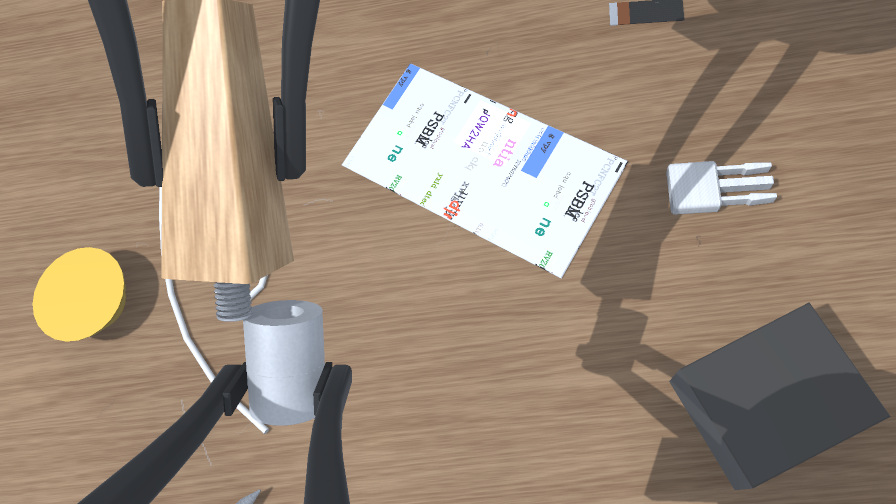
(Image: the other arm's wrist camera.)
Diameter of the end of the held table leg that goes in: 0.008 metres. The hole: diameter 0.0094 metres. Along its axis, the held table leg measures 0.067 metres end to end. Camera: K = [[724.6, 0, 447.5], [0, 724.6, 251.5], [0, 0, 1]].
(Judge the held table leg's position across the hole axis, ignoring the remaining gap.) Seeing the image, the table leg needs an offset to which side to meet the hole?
The right
